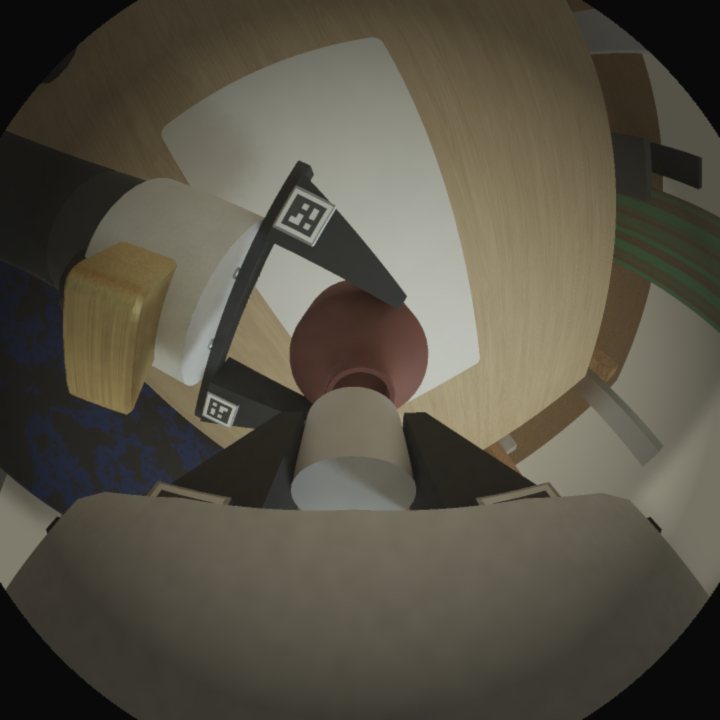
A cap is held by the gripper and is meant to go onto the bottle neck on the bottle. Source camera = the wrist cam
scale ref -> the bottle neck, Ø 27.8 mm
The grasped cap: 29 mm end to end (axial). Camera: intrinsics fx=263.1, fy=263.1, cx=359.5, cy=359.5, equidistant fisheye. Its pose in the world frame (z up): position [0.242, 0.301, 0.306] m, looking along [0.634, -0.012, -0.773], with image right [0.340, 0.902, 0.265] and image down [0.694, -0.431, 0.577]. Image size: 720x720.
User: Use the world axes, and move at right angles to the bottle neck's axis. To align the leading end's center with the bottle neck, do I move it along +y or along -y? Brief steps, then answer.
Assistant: Move right ≈ 2.6 mm, along [0.34, 0.91, 0.25]
Move to the far side ≈ 0.1 mm, along [0.90, -0.39, 0.20]
y: 2.6 × 0.91 + 0.1 × -0.39 = 2.3 mm
So: +y
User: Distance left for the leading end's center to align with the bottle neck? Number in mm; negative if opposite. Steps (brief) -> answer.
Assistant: Leading end at (353,426), bottle neck at (360,398)
Gap along the axis ≈ 17.4 mm
Pushed straight on, it lands at (353,398)
Its miss has a component of 6.8 px left
Scale that way ≈ 2.59 px/mm
Offset = 6.8 / 2.59 = 2.6 mm
So: -2.6
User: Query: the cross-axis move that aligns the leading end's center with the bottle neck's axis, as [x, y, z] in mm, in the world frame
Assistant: [1.0, 2.3, 0.7]
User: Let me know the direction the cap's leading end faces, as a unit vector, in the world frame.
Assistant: [0.28, 0.15, -0.95]
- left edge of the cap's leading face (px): (307,426)
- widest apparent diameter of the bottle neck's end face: 68 px
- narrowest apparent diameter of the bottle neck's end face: 57 px
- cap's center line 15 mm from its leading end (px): (353,459)
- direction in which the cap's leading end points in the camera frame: [-0.02, -0.42, 0.91]
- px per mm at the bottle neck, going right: 2.6
